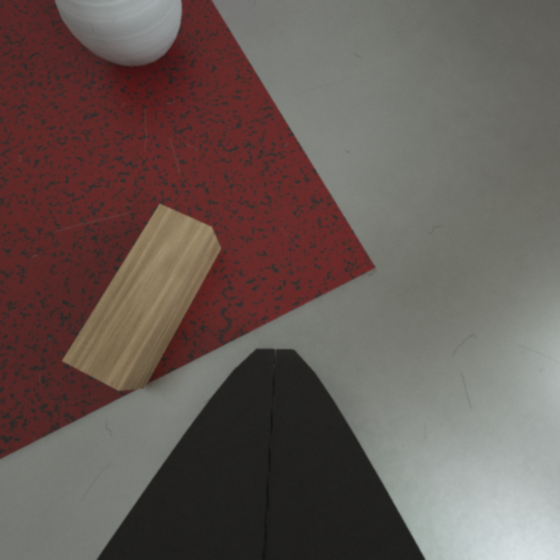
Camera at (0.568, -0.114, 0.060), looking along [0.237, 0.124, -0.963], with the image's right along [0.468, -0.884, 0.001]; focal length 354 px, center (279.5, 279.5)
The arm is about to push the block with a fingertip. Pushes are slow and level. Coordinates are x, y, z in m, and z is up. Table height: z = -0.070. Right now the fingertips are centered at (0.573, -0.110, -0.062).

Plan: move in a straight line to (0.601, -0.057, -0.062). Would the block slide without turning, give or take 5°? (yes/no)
no
